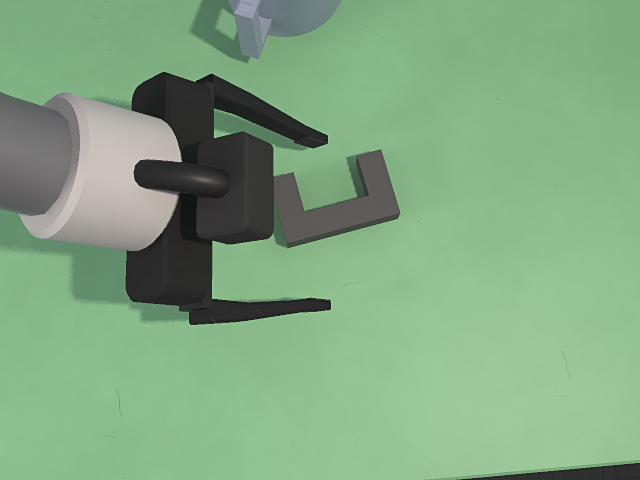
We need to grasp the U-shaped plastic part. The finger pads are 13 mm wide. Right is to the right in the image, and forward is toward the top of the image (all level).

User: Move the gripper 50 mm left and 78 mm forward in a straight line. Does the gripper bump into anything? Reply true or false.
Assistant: true
